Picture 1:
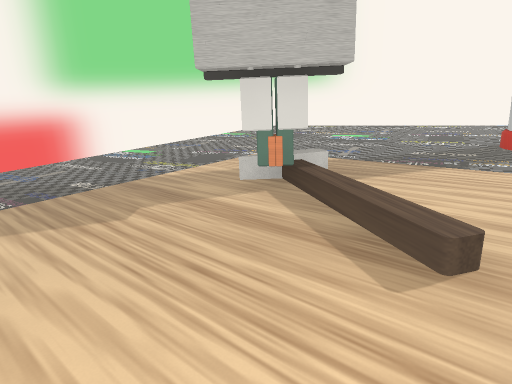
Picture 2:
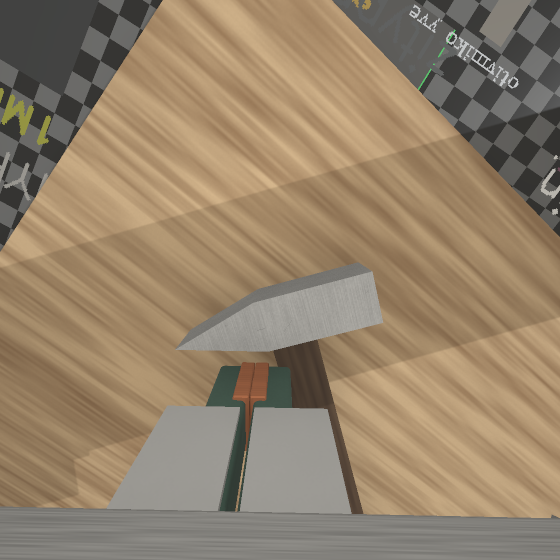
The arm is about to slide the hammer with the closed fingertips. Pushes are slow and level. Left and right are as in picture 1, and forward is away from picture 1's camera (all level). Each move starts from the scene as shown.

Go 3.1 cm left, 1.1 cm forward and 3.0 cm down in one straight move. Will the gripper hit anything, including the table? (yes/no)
yes

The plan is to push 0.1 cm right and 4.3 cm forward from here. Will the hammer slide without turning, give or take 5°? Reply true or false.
false

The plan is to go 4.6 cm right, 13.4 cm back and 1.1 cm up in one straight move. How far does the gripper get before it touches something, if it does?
All the way

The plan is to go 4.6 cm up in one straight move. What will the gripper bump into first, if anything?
Nothing

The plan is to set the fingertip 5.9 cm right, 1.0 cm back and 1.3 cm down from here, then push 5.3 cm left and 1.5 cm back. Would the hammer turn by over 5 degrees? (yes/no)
yes
